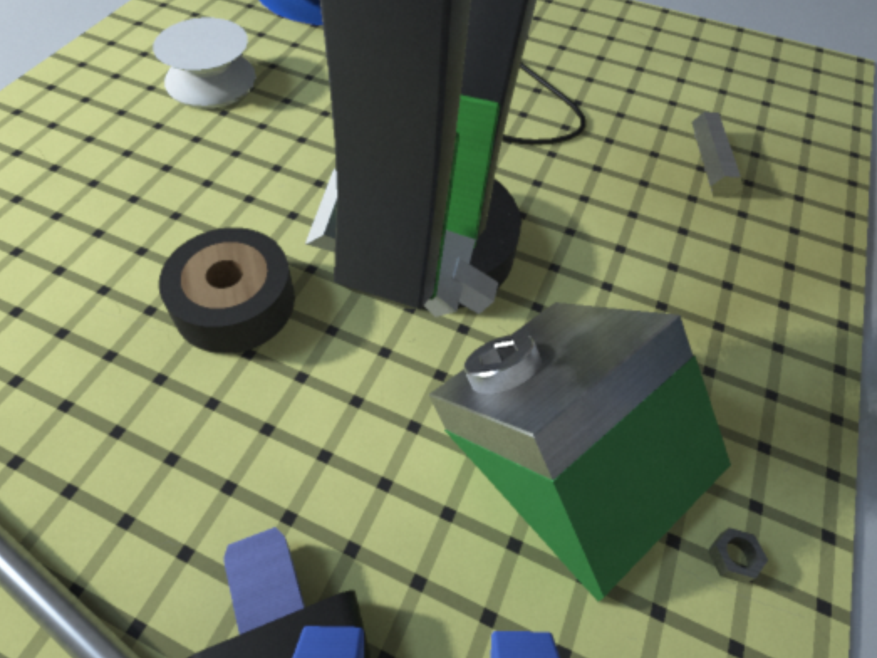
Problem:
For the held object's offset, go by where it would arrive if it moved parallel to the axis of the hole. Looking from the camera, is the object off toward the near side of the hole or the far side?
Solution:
Near side

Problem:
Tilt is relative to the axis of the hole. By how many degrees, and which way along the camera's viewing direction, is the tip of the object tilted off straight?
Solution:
19.7° away from the camera

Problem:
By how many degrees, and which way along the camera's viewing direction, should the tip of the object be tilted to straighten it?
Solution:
19.7° toward the camera

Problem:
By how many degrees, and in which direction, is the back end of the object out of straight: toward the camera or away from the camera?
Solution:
19.7°, toward the camera

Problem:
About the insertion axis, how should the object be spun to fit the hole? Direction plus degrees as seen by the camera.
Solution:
CW 16.3°

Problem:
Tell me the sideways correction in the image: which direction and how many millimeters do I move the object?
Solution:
Left, 2 mm

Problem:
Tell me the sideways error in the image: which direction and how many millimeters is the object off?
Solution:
Right, 2 mm

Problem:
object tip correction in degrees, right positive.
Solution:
-28.7

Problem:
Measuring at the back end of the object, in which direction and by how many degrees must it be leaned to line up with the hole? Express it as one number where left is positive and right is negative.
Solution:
-28.7°

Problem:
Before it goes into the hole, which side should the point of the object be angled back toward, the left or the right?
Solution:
It should be angled back toward the left.
